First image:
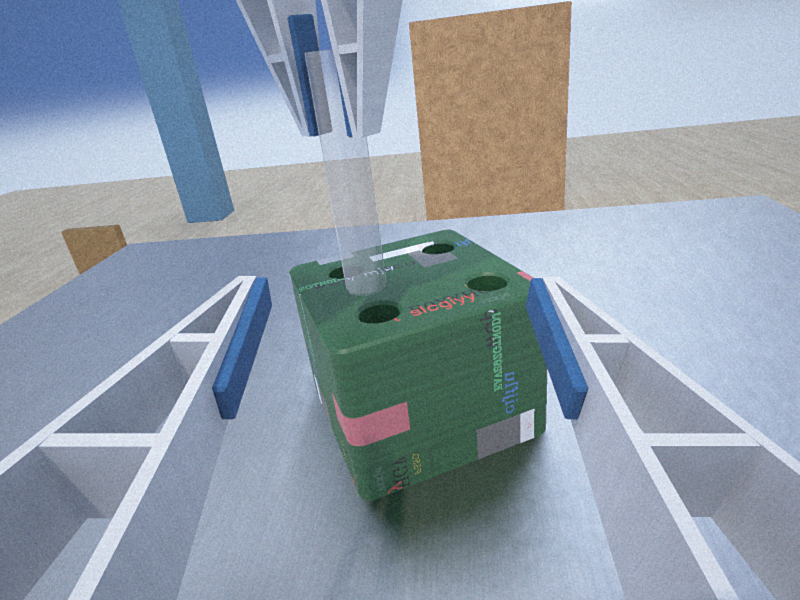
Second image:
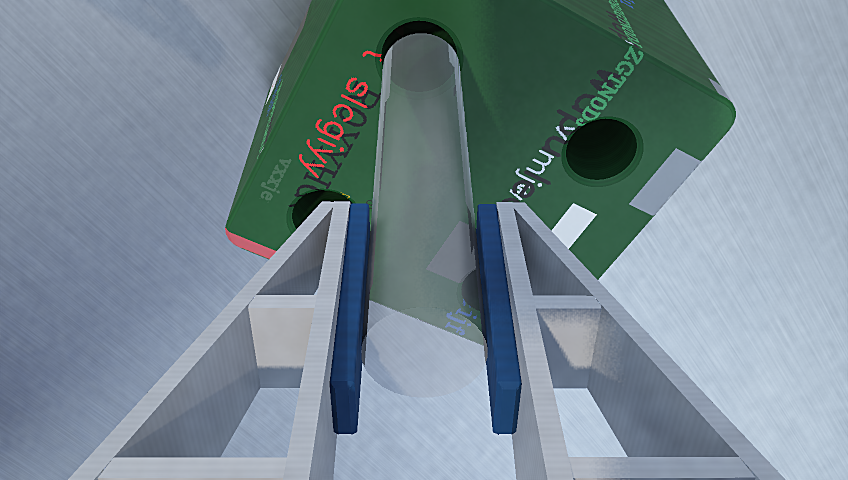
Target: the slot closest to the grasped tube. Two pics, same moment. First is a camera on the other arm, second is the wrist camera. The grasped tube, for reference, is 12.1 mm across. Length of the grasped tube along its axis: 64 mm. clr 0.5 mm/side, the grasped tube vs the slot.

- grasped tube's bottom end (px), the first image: (366, 287)
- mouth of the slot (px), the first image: (378, 311)
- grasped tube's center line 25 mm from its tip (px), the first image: (354, 206)
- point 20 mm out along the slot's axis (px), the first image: (369, 251)
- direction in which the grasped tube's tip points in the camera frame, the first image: [0.11, 0.89, 0.45]
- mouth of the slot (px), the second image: (419, 59)
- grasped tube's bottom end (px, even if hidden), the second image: (421, 67)
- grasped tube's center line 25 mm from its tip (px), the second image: (422, 147)
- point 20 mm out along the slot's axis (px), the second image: (419, 116)
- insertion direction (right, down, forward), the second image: [-0.01, -0.60, 0.80]
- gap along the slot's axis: 9.5 mm
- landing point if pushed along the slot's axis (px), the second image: (421, 42)
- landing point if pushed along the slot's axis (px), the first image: (371, 315)

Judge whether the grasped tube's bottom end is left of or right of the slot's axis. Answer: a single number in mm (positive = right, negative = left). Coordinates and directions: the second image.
0.3

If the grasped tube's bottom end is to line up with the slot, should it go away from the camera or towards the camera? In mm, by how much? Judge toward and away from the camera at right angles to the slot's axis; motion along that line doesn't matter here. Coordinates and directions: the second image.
3.1 mm away

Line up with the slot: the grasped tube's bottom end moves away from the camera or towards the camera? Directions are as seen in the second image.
away

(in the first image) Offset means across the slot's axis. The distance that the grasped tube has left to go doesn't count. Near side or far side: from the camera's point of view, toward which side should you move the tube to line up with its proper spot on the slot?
Far side

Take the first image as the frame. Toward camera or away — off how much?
1.9 mm toward the camera.
